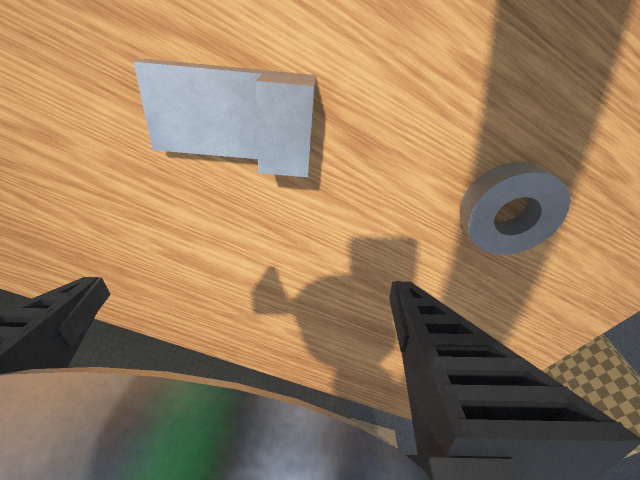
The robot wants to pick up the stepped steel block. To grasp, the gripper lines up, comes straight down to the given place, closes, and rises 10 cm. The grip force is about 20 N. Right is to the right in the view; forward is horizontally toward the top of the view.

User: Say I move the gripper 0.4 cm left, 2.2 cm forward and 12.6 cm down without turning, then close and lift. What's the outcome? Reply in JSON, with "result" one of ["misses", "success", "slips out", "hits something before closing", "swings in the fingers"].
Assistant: {"result": "success"}

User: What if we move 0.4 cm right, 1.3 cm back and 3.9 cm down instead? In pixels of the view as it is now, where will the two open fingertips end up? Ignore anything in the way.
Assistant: (176, 245) and (380, 248)

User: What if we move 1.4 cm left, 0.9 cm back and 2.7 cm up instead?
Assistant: (11, 381) and (349, 387)

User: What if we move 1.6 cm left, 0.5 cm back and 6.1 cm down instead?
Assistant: (147, 204) and (333, 207)

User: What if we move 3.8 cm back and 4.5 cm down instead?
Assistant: (186, 278) and (366, 281)
